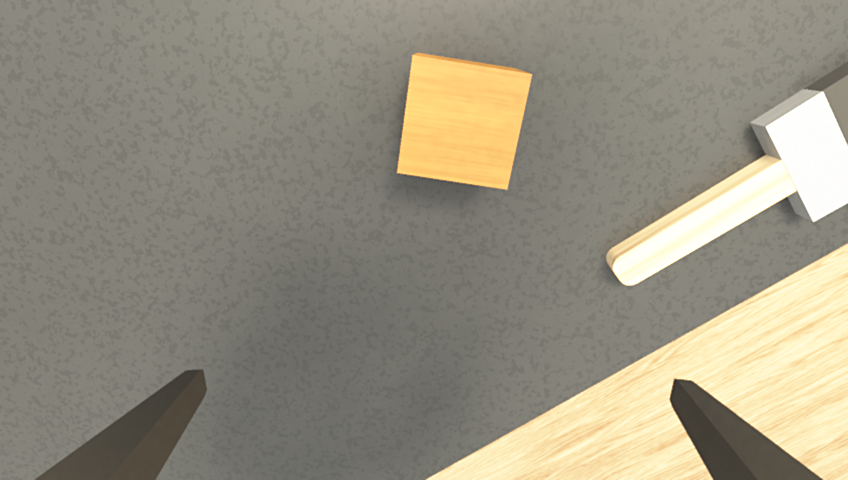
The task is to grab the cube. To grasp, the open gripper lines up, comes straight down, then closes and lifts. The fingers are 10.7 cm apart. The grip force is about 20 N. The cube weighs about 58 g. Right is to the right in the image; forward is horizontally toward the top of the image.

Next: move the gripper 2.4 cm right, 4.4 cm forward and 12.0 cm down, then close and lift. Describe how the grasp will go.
It's held firmly, and lifts cleanly.

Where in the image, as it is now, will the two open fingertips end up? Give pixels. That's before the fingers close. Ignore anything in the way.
(368, 116) and (625, 117)

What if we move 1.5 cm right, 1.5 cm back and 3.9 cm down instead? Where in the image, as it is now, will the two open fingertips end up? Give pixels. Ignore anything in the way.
(314, 342) and (659, 348)
